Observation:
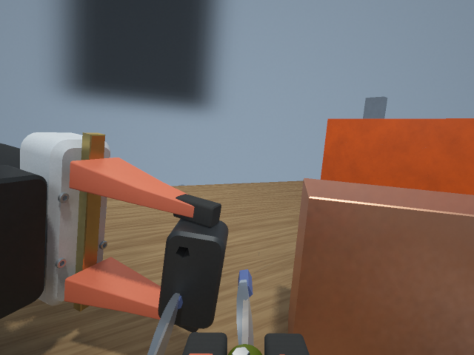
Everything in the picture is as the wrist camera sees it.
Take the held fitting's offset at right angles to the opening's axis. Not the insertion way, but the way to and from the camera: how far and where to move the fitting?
1.4 mm closer to the camera
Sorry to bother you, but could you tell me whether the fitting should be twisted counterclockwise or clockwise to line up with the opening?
Clockwise
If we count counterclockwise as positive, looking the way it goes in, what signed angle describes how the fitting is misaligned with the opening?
17.4°
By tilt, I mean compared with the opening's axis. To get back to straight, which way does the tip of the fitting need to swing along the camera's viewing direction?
Toward the camera
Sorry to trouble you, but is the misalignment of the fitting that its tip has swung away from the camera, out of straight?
Yes
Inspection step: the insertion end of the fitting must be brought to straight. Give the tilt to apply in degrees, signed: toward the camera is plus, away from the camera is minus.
5.4°
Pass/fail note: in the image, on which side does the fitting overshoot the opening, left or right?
Right
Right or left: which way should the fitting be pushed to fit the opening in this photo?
It should be pushed to the left.
